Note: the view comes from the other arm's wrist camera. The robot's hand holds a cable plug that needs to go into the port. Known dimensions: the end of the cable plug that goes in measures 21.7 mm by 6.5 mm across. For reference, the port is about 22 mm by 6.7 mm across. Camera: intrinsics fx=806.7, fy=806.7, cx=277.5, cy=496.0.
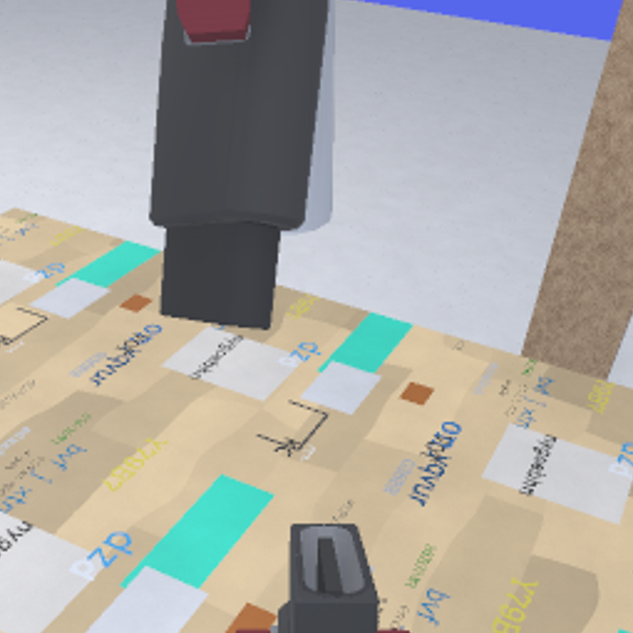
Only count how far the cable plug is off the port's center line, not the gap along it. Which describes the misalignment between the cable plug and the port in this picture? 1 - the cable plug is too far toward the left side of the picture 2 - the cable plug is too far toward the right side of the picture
1
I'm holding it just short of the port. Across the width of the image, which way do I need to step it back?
To the right.
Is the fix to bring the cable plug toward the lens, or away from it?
Toward the lens, 5.2 mm.
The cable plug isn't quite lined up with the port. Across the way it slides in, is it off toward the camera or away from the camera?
away
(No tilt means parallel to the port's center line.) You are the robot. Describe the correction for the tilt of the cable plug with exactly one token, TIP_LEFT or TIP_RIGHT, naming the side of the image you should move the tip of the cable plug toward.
TIP_RIGHT
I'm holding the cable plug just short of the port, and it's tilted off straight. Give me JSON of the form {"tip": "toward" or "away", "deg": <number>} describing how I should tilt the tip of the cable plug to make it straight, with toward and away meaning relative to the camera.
{"tip": "away", "deg": 5}
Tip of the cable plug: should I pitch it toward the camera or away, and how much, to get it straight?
Away, 5°
